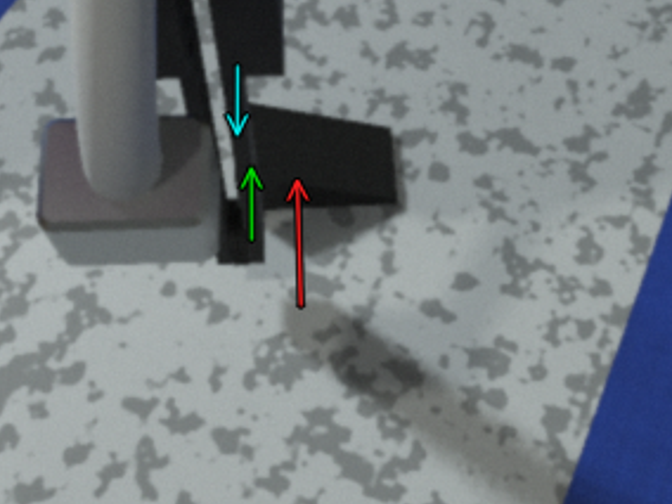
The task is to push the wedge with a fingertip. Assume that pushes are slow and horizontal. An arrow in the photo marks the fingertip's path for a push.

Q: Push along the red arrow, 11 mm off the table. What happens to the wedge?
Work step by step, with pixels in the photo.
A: The push goes from (300, 305) to (297, 180).
In the photo, it goes mostly up.
The center of mass is at (296, 159). Projected to the push's height, it's at (296, 153).
The push's line passes through the center of mass.
Pushing up, through the center of mass, slides it with almost no turn.
Answer: It slides along with almost no turn.
